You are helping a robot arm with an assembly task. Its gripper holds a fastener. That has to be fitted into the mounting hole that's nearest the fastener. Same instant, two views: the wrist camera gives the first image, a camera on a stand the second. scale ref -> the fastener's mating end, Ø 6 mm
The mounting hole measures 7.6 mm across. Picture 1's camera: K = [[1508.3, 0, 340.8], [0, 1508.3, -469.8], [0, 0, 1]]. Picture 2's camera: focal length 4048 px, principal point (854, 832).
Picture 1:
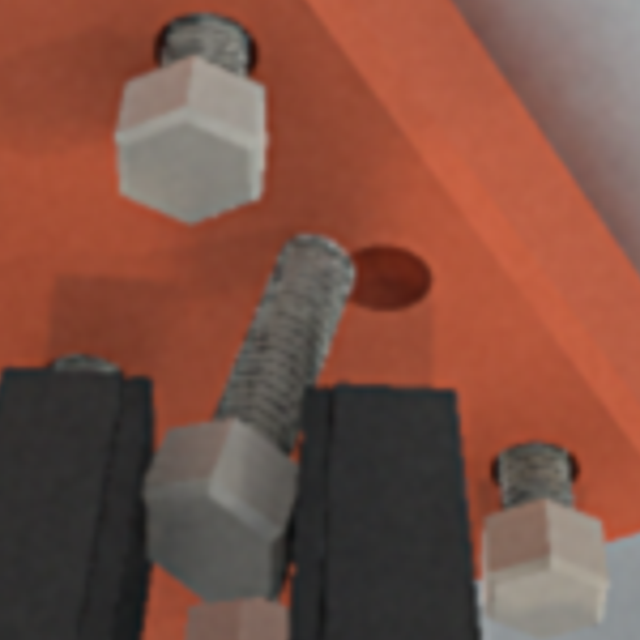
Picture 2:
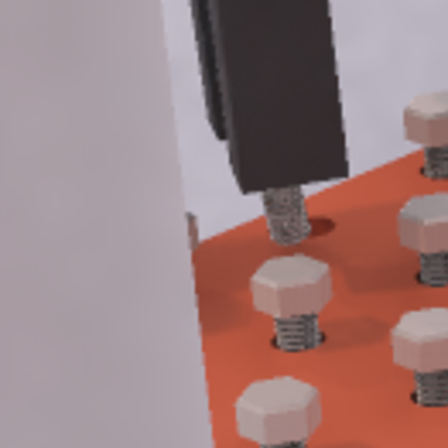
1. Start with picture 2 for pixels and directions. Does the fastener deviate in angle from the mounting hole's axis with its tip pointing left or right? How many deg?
right, 4.2°
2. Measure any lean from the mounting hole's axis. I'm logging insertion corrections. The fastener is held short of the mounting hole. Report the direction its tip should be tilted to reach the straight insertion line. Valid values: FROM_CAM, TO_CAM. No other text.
TO_CAM
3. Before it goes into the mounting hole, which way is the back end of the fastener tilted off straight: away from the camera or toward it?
The back end is tilted 15.3° toward the camera.
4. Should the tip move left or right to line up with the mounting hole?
right
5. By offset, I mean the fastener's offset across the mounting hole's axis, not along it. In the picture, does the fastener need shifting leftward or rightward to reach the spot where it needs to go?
It needs shifting rightward.
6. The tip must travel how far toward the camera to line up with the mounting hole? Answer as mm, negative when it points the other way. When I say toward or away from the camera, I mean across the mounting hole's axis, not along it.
-5.5
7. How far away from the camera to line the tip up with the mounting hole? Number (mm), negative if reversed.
5.5
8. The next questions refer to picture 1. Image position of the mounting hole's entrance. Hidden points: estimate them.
(383, 279)
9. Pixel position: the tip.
(318, 263)
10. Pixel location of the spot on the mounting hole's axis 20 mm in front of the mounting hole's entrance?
(382, 547)
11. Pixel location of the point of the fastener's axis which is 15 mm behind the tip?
(252, 433)
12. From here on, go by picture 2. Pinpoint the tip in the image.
(290, 233)
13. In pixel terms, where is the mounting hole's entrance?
(309, 227)
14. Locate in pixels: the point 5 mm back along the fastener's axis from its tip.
(284, 206)
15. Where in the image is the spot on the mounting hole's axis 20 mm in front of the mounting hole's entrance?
(294, 96)
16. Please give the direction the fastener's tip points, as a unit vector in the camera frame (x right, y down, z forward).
[0.07, 0.67, 0.74]
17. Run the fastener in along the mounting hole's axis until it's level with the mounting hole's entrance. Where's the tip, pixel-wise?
(291, 244)
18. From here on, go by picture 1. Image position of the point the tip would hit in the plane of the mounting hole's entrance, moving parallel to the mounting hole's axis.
(319, 244)
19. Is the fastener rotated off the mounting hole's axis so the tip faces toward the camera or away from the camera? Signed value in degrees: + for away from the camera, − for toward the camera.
6.5
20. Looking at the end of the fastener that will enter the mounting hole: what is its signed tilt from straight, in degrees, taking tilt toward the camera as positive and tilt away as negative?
-6.5°
